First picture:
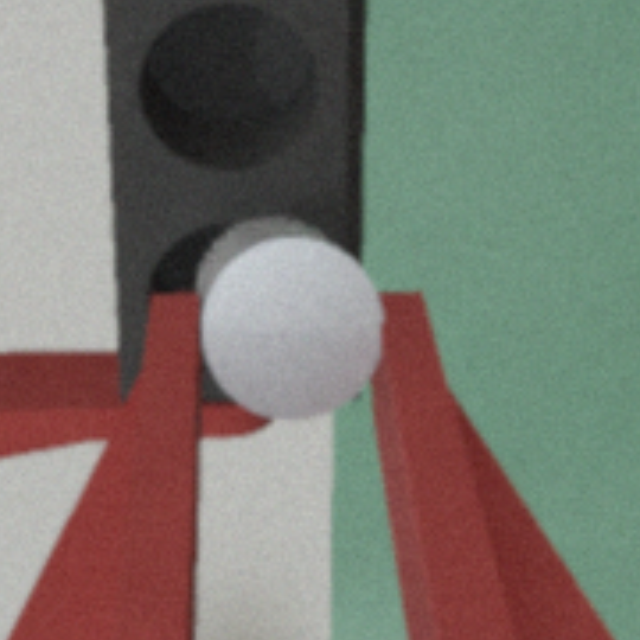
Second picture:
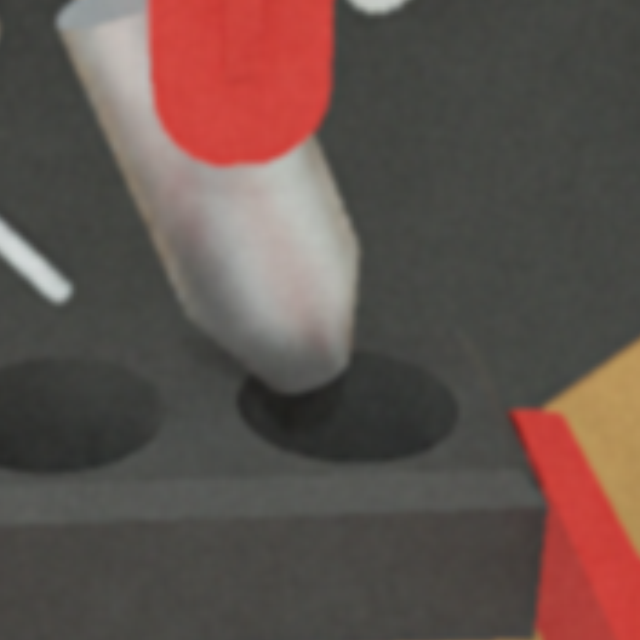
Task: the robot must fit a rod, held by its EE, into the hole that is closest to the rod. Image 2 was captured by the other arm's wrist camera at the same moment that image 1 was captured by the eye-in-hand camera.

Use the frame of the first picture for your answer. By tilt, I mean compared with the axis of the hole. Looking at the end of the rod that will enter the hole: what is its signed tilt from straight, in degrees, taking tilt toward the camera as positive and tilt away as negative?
-22°
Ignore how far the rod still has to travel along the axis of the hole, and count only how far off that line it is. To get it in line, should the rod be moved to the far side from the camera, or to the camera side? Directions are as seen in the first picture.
To the far side from the camera, 3.2 mm.
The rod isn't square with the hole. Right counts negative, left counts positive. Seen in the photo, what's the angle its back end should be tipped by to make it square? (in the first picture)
3°
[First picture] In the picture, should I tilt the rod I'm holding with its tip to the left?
No
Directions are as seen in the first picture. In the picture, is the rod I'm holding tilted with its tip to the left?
Yes
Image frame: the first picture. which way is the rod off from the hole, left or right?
right
